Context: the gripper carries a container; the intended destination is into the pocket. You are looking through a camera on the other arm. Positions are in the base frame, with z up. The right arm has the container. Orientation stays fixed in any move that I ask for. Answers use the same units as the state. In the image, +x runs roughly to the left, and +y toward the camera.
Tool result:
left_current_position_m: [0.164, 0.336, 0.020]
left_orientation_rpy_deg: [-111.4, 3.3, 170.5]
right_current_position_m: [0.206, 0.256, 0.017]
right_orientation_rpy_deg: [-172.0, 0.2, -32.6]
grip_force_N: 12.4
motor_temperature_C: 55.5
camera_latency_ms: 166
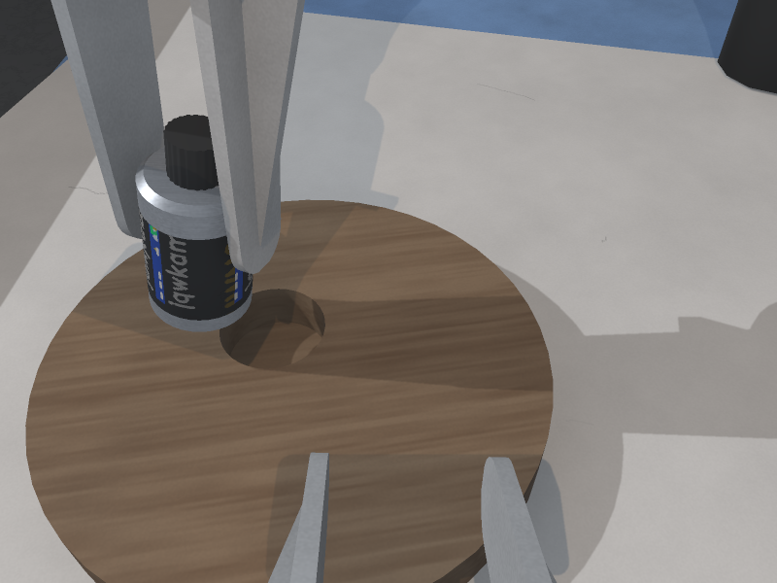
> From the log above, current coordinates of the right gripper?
[0.206, 0.256, 0.017]
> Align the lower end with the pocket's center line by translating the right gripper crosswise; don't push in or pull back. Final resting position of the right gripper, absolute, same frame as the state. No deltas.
[0.186, 0.259, 0.017]
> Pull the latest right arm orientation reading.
[-172.0, 0.2, -32.6]
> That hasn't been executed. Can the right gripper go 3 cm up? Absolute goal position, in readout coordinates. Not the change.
[0.206, 0.256, 0.047]
